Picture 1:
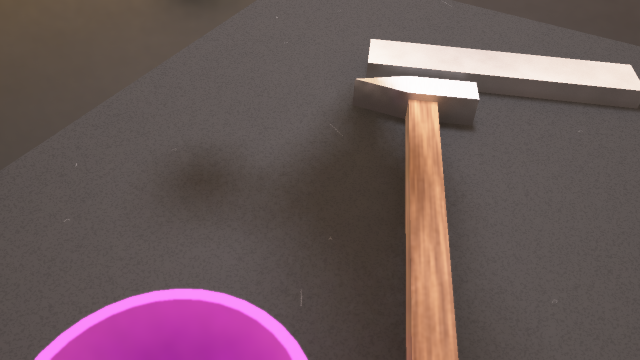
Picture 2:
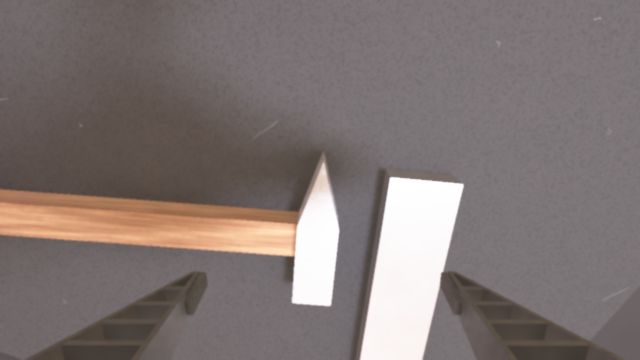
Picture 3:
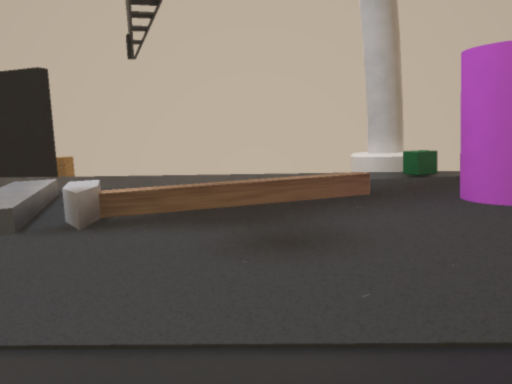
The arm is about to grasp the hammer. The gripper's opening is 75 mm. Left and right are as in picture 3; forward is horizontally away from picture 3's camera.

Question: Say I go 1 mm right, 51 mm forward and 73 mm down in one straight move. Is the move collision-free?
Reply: Yes
